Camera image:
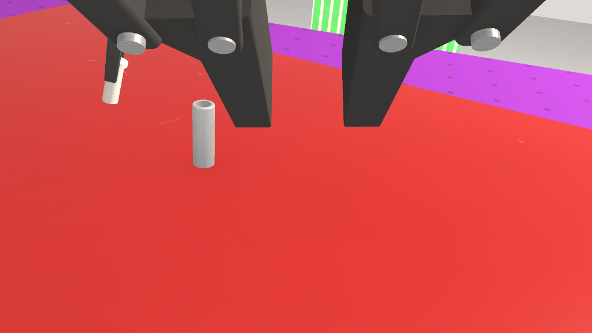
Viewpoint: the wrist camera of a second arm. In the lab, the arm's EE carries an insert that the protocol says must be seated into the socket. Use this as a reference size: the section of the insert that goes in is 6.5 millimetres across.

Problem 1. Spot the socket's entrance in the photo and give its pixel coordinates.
(203, 103)
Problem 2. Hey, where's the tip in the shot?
(110, 100)
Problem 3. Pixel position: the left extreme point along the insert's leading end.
(102, 99)
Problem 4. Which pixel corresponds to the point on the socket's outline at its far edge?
(202, 100)
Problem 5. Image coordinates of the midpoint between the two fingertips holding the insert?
(112, 75)
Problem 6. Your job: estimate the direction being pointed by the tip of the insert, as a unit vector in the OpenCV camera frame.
[-0.32, 0.84, 0.44]
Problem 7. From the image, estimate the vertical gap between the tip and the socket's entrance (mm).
2.5
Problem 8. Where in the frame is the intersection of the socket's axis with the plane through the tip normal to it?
(203, 98)
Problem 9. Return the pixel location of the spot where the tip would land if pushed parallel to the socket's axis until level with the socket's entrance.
(110, 106)
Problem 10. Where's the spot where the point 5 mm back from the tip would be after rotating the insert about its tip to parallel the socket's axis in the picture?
(108, 89)
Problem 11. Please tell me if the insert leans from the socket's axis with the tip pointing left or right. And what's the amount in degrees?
14° left
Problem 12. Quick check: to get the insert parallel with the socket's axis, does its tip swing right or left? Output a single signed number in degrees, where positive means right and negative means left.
+14
